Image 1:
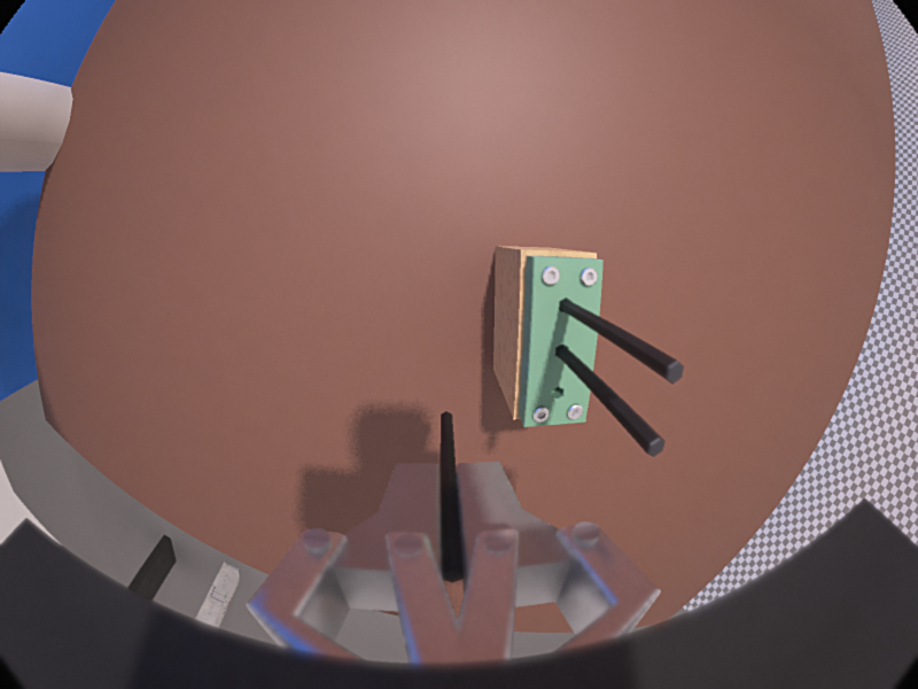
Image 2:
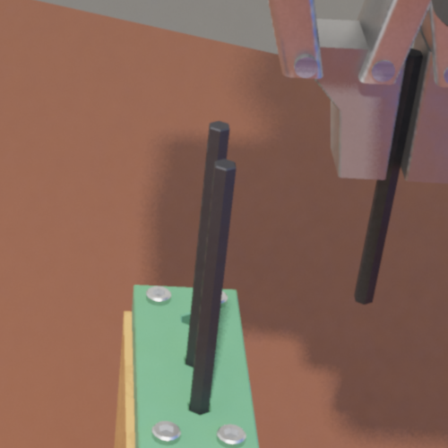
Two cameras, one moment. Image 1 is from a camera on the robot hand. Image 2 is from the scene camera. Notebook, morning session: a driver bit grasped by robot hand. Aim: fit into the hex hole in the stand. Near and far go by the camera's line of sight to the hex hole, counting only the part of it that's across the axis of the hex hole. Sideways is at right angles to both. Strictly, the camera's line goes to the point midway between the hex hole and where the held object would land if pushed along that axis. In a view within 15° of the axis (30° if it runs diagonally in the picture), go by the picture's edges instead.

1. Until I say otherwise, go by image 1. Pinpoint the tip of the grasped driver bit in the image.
[446, 416]
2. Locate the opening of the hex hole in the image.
[557, 393]
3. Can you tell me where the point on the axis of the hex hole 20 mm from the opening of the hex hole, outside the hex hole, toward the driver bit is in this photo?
[578, 422]
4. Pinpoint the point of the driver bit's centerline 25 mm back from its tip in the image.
[447, 459]
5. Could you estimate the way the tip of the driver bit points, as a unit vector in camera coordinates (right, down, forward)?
[-0.05, -0.25, 0.97]
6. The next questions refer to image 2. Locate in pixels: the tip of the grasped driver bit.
[363, 299]
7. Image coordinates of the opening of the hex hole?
[191, 319]
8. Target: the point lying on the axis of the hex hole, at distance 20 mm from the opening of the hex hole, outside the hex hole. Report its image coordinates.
[198, 244]
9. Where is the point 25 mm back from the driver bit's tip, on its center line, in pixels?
[381, 207]
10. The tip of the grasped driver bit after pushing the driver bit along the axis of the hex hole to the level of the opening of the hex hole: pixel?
[360, 315]
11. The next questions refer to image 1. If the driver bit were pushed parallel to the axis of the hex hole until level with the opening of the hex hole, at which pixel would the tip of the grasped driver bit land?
[446, 410]
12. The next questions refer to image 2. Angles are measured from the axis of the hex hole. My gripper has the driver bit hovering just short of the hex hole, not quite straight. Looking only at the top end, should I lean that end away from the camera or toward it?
Away from the camera.
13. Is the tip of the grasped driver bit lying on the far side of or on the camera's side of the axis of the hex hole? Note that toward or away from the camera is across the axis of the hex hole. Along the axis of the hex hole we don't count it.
Far side
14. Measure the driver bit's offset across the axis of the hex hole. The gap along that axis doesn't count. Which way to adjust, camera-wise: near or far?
Near.
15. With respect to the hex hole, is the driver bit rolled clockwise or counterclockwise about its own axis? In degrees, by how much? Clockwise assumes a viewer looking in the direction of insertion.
1.1° clockwise
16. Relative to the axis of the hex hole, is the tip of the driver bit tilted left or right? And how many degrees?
1.0° left
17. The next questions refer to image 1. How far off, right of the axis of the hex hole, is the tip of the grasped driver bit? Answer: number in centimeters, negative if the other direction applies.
-3.76
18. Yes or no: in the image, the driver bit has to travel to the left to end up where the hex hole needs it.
No
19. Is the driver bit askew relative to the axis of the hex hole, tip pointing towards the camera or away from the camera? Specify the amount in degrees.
2.7° away
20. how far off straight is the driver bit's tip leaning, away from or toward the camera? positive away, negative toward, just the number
+2.7°
